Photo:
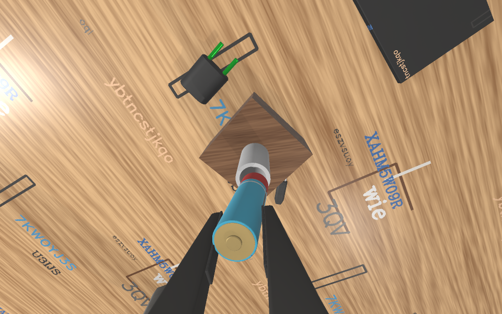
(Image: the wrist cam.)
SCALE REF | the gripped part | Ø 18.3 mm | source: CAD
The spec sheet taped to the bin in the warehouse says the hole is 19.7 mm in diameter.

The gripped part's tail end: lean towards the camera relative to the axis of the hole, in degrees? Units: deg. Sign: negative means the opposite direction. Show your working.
Tip at (254, 185)
50 mm back along its center line: (241, 222)
If it were straight, that would be at (251, 237)
The difference has a component of 12.7 px towards the camera
At about 1.75 px/mm, that's 12.7 / 1.75 = 7.3 mm
Its tail end leans asin(7.3 / 50) = 8° that way, so its tip points away from the camera
Final answer: 8

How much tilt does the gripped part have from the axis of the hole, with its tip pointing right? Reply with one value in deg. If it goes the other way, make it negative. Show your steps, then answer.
Tip at (254, 185)
50 mm back along its center line: (241, 222)
If it were straight, that would be at (251, 237)
The difference has a component of 11.0 px left
At about 2.17 px/mm, that's 11.0 / 2.17 = 5.1 mm
Its tail end leans asin(5.1 / 50) = 6° that way, so its tip points right
Final answer: 6

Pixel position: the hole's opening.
(252, 178)

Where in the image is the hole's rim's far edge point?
(252, 190)

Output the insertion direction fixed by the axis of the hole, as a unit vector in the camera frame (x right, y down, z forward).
[0.05, -0.37, 0.93]

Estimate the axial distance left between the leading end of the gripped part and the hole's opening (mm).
12.5 mm

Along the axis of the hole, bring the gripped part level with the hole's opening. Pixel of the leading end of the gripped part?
(255, 176)
